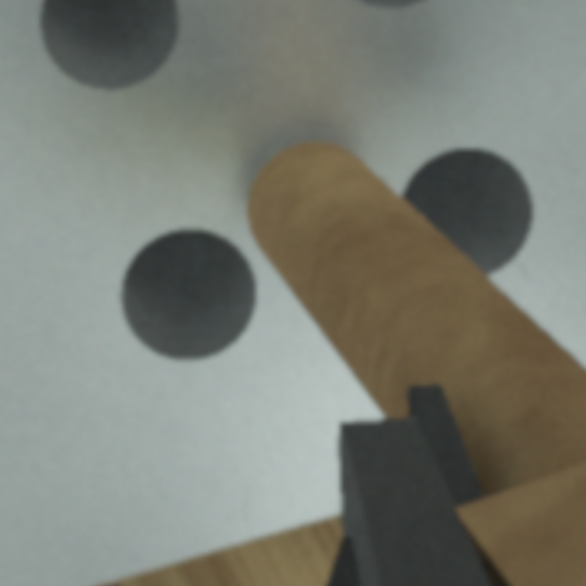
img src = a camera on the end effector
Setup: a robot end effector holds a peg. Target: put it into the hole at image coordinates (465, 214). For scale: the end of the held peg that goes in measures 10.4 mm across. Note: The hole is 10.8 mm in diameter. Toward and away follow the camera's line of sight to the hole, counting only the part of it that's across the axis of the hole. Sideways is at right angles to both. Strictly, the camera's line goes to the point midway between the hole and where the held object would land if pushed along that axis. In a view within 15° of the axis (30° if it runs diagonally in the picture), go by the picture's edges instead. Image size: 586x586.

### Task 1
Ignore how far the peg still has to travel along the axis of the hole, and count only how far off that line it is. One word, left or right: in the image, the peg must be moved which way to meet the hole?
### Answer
right
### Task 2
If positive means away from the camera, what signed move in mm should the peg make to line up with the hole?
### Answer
+8.1 mm
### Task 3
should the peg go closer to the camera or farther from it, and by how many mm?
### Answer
farther from the camera, 8.1 mm
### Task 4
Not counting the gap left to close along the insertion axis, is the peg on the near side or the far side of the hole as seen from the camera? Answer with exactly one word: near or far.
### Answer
near
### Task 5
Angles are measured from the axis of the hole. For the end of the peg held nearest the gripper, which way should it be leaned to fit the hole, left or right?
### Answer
left
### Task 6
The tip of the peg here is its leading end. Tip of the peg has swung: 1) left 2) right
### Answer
1
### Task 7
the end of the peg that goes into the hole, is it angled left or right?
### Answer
left
